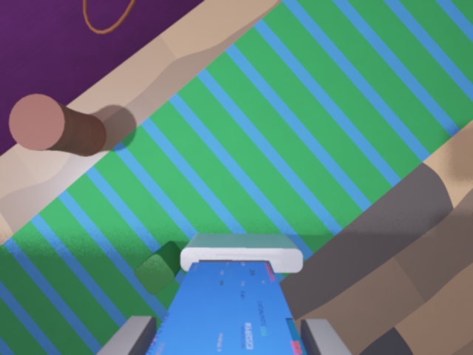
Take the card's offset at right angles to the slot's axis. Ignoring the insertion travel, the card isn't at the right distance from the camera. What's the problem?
It's too close to the camera.
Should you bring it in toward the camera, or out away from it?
Out away from it
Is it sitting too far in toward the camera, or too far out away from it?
Too far in toward the camera
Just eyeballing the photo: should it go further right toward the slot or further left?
It should go further right.
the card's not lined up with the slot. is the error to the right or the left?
to the left
